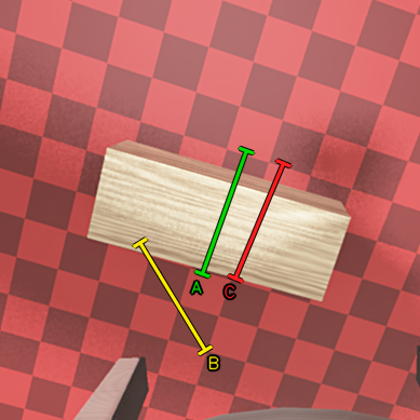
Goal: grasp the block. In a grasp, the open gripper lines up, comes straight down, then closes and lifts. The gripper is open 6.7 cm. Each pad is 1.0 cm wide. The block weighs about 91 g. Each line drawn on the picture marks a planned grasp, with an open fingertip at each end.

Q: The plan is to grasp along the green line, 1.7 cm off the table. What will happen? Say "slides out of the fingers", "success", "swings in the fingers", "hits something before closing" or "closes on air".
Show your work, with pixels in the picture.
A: Open fingertips: [202, 273] and [246, 150]
Way in: clear.
The fingers overlap it by 1.3 cm from their tips.
Width at the pads: 4.3 cm
Once gripped, the pads press on it head-on.
Weight: about 91 g
Center of mass: [221, 218], 0.1 cm horizontally from the middle of where it's gripped
The pads can hold that.
Answer: success
